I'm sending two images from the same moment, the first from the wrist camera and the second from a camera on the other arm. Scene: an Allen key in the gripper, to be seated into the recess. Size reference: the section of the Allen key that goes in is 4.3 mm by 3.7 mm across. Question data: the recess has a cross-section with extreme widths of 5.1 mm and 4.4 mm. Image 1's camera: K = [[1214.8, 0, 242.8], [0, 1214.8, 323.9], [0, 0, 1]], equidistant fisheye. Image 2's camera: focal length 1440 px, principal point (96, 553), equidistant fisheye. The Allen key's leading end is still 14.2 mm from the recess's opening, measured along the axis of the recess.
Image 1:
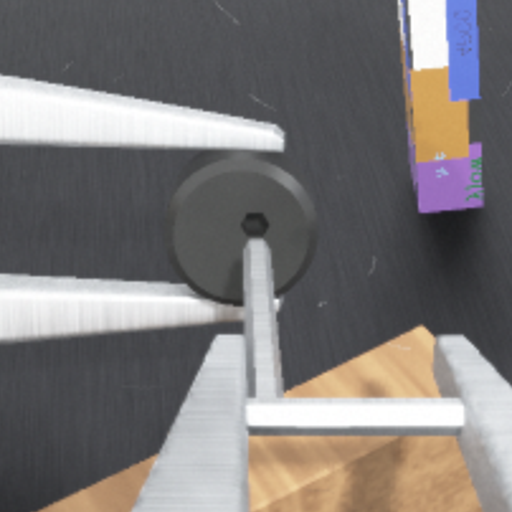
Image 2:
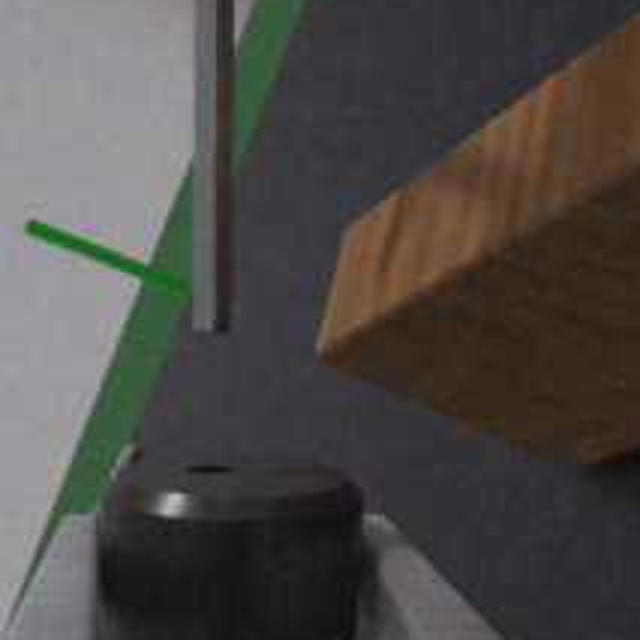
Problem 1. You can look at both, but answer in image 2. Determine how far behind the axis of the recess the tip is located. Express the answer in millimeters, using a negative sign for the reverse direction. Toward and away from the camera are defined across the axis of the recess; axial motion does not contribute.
0.0
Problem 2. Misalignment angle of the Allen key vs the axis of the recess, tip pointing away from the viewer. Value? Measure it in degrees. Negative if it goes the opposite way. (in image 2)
0
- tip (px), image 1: (256, 249)
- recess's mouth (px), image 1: (255, 225)
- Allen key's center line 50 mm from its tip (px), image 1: (263, 373)
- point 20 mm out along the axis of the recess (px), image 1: (257, 261)
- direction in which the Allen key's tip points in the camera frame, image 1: [-0.01, -0.35, 0.93]
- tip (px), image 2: (212, 331)
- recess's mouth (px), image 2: (210, 469)
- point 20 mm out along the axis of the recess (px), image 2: (212, 274)
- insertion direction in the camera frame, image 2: [0.00, 0.97, 0.25]
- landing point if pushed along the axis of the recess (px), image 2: (210, 469)
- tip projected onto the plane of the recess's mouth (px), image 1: (255, 225)
